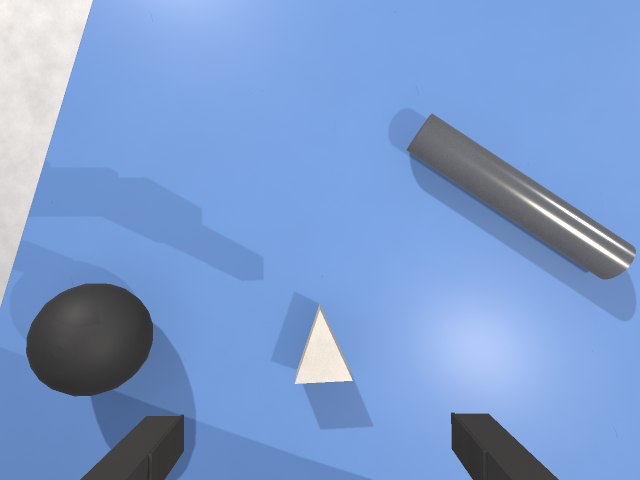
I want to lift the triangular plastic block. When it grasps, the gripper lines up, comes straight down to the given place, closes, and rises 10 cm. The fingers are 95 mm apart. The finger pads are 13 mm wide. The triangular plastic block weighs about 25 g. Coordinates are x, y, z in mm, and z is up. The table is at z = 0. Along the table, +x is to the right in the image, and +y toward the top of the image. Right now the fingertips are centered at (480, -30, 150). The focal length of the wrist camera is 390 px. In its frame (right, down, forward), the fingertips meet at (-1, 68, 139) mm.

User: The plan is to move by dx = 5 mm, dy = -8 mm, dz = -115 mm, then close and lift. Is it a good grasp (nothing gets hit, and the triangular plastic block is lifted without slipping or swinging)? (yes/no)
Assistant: no

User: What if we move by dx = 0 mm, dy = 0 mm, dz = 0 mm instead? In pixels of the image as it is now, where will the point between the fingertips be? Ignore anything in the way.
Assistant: (317, 431)

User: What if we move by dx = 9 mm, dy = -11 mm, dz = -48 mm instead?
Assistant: (335, 407)
